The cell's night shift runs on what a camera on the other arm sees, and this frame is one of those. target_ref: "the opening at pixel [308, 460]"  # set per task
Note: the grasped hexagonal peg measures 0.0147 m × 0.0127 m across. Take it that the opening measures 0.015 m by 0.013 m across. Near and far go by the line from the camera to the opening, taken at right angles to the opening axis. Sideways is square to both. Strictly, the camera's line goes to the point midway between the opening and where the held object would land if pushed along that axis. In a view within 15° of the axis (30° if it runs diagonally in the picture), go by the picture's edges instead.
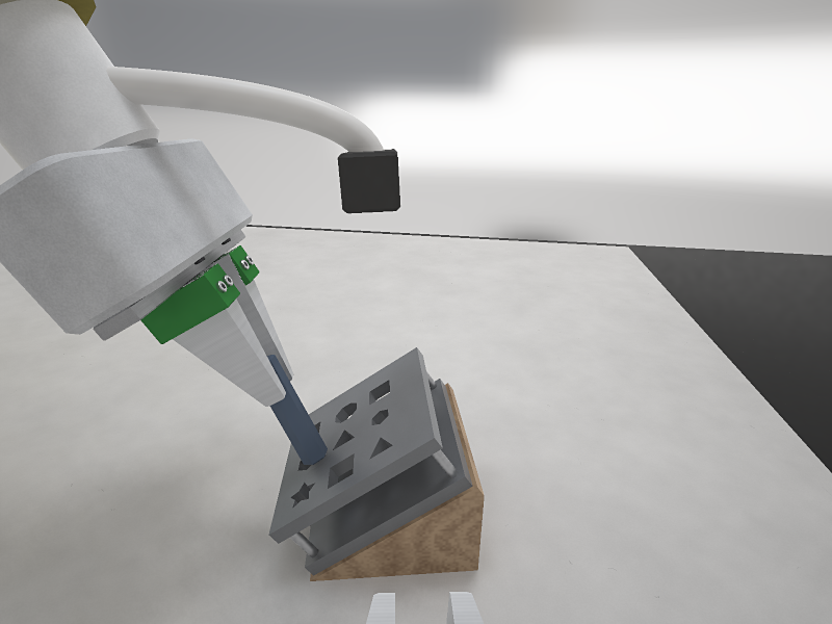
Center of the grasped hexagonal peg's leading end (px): (316, 458)
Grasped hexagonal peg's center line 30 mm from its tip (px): (290, 411)
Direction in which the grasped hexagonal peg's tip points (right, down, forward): [0.42, 0.88, 0.22]
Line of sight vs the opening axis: 64°
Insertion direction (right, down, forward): [0.54, 0.76, 0.36]
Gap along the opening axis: 1.9 mm
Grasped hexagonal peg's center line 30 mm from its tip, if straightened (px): (280, 420)
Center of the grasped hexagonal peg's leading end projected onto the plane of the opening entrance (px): (318, 460)
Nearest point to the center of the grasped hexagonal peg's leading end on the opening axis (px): (306, 458)
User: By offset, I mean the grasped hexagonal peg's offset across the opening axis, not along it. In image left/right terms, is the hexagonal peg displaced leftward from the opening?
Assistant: No
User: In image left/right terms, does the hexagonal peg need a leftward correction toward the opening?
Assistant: Yes
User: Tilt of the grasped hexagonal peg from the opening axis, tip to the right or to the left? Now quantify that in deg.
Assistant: Left, 12°
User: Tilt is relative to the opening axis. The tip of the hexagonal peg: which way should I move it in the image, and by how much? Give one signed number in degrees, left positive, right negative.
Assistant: -12°
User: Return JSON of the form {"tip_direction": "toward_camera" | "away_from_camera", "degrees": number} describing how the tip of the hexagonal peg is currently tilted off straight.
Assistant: {"tip_direction": "toward_camera", "degrees": 4}
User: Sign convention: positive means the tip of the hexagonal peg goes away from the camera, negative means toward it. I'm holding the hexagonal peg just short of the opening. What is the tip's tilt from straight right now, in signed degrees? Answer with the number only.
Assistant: -4
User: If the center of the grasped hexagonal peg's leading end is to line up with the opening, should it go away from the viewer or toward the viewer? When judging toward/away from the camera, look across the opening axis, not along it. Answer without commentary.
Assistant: Away
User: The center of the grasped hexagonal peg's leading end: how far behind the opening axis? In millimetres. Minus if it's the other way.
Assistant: -8.8
